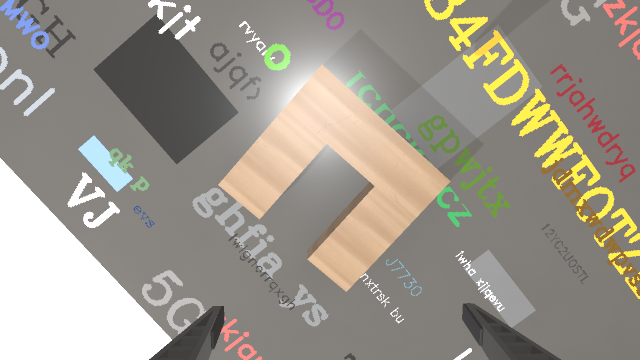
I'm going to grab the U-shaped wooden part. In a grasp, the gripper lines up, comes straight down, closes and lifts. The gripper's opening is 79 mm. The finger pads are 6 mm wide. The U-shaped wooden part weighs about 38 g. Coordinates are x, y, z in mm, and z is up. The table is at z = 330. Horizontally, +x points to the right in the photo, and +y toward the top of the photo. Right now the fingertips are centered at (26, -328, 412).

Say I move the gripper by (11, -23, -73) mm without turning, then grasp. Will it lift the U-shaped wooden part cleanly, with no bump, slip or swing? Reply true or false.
false

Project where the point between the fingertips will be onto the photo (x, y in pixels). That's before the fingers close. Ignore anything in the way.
(357, 290)

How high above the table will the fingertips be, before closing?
10 mm
